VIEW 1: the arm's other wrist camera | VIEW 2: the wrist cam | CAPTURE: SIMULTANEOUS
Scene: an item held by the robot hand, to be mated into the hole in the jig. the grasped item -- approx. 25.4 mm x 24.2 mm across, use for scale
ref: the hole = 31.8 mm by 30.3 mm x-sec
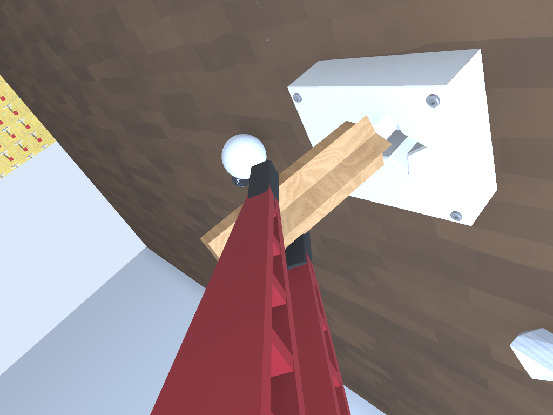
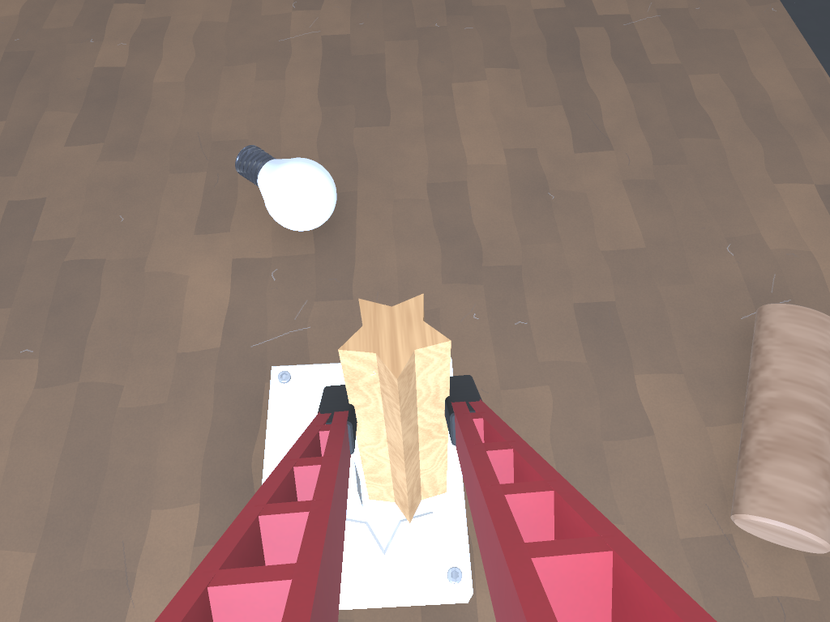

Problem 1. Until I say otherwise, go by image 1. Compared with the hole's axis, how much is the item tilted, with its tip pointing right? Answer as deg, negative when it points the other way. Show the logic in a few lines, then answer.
Tip at (368, 139)
50 mm back along its center line: (282, 211)
If it were straight, that would be at (294, 215)
The difference has a component of 12.0 px left
At about 2.57 px/mm, that's 12.0 / 2.57 = 4.7 mm
Its rear end leans asin(4.7 / 50) = 5° that way, so its tip points right
So: 5
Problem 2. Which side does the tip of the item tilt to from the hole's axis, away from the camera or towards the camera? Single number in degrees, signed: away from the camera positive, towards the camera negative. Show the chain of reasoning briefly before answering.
Tip at (368, 139)
50 mm back along its center line: (282, 211)
If it were straight, that would be at (294, 215)
The difference has a component of 6.2 px away from the camera
At about 1.02 px/mm, that's 6.2 / 1.02 = 6.1 mm
Its rear end leans asin(6.1 / 50) = 7° that way, so its tip points towards the camera
So: -7
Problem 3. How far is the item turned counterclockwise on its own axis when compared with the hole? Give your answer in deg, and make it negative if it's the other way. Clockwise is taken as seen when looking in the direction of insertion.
2
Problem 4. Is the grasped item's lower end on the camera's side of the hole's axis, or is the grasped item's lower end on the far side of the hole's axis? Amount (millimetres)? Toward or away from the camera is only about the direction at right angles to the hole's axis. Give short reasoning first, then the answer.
Image 1: tip at (368, 139), hole at (388, 142)
Image 2: tip at (406, 484), hole at (382, 498)
Let g be the gap along the axis, d the offset away from image 1's camera, and s the offset to the right in image 1
s ≈ -7.5 mm
In image 1 it looks 4.3 mm out along the axis: 0.77 g + 0.64 d + 0.02 s = 4.3
In image 2 it looks 2.5 mm out along the axis: 0.26 g + 0.83 d - 0.5 s = 2.5
Solving: g = 9.5 mm, d = -4.5 mm
So: Camera's side, 4.5 mm
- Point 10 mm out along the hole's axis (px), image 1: (376, 156)
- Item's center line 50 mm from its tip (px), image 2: (400, 403)
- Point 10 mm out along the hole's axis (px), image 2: (381, 490)
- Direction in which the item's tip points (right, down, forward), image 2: [0.03, 0.65, 0.76]
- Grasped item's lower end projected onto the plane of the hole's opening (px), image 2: (407, 491)
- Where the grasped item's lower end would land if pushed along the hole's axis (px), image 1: (381, 126)
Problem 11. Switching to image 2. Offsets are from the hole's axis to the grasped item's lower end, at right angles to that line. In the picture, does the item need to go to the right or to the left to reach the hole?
It needs to go to the left.
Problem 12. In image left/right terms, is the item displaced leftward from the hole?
No
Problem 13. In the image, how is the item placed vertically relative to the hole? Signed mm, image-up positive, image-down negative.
+2.1 mm
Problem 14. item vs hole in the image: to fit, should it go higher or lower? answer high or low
low
